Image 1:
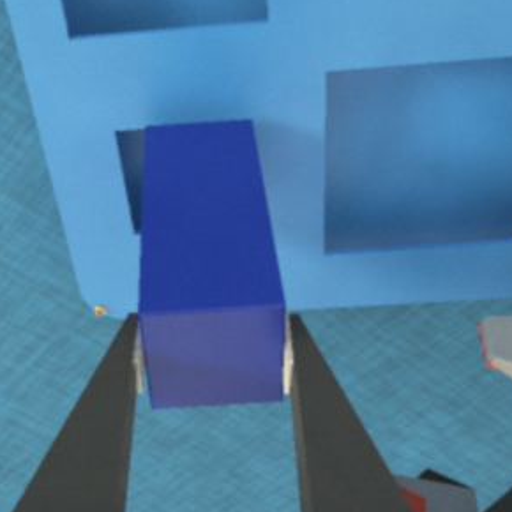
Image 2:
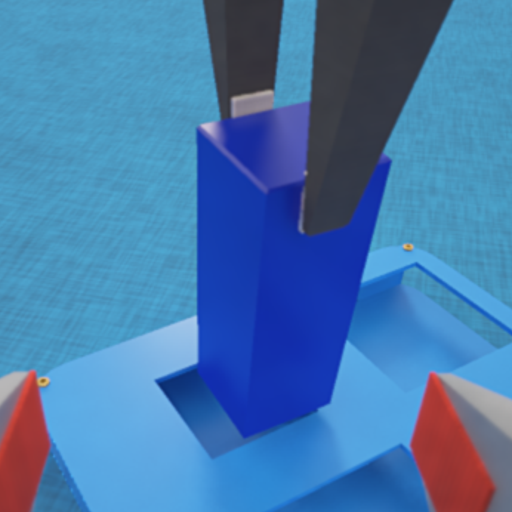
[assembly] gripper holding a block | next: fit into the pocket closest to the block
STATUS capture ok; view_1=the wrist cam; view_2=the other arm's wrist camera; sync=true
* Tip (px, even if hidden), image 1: [201, 166]
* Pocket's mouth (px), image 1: [186, 181]
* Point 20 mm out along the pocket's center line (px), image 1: [184, 221]
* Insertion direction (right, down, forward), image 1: [0.02, -0.64, 0.77]
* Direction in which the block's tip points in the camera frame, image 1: [-0.03, -0.64, 0.77]
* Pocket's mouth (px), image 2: [234, 395]
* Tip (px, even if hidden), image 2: [262, 388]
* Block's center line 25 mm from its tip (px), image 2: [269, 327]
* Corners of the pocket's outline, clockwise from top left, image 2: [153, 379], [252, 341], [318, 411], [211, 459]
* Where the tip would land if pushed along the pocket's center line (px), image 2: [261, 397]
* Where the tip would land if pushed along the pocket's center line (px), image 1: [201, 160]
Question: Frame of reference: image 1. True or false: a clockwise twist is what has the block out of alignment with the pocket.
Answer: True
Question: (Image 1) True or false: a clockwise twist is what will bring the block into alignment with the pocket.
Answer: False
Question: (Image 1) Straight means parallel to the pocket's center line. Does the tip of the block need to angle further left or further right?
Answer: Further right
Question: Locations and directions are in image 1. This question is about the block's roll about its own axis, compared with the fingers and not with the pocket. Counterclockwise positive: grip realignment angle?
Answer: -2.4°
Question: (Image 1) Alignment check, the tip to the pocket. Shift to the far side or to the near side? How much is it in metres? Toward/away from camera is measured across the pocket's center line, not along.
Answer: 0.008 m to the far side
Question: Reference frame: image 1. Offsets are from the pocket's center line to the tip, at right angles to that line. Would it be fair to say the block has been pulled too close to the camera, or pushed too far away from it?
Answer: pulled
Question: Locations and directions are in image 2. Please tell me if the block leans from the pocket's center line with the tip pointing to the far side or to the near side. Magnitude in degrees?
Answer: 2.5° to the far side
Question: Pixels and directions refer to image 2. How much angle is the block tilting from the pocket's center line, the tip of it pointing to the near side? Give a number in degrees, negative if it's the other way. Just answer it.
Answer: -2.5
